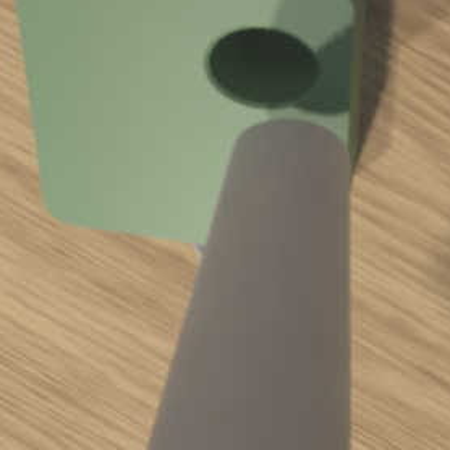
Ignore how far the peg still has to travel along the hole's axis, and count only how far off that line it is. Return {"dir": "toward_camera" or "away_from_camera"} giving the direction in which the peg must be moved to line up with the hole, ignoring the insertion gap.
{"dir": "toward_camera"}
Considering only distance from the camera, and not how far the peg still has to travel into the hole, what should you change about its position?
Move it closer to the camera
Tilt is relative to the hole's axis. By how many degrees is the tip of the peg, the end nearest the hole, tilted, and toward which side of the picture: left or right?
5° to the left
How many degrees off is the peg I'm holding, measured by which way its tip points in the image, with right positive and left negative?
-5°
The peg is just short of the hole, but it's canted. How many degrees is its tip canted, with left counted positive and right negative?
+5°
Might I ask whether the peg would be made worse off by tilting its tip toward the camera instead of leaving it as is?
No
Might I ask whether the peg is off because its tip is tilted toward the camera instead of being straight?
No
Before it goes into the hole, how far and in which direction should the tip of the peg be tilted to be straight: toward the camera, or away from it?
3° toward the camera
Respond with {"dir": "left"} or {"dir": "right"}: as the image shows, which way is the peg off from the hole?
{"dir": "right"}
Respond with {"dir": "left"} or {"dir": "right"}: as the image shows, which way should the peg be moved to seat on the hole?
{"dir": "left"}
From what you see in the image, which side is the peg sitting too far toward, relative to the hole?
The right
